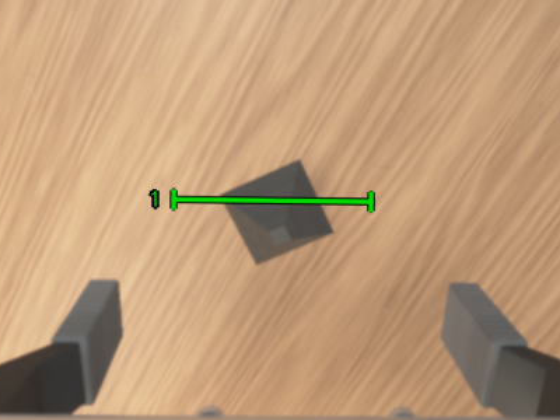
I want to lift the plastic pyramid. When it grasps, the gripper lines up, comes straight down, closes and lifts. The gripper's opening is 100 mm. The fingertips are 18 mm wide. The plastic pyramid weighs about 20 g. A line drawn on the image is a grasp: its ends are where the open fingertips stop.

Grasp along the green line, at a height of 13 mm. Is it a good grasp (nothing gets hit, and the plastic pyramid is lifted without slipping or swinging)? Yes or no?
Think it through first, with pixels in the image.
Open fingertips: [173, 199] and [371, 201]
Way in: clear.
The fingers overlap it by 11 mm from their tips.
They meet a corner or a slope.
That's too steep for friction to hold.
Answer: No
